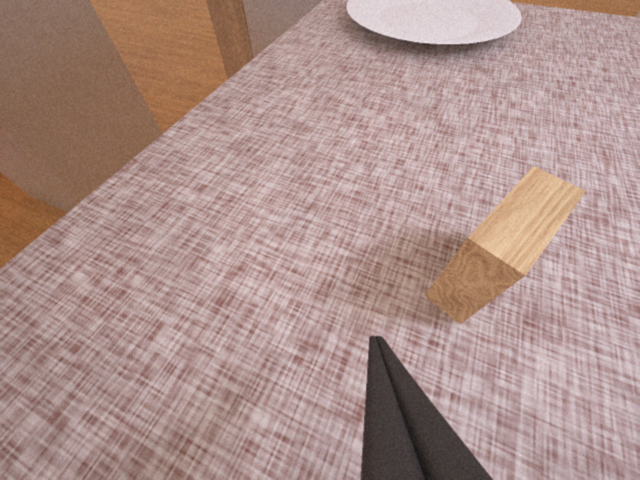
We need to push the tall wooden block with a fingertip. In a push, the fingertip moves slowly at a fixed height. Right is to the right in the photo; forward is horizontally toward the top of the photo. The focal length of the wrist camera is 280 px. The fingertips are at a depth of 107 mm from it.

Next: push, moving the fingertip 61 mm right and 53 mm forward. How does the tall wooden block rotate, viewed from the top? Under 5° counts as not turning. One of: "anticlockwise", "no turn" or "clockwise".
clockwise

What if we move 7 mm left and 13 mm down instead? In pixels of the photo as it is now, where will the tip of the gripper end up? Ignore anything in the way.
(354, 349)

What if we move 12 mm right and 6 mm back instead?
(410, 357)

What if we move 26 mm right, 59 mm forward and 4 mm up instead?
(417, 214)

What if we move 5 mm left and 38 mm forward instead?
(355, 257)

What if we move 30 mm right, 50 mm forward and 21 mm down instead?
(415, 257)

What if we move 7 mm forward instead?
(373, 325)

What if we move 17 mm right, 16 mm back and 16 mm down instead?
(416, 393)

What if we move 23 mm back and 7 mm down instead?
(379, 413)
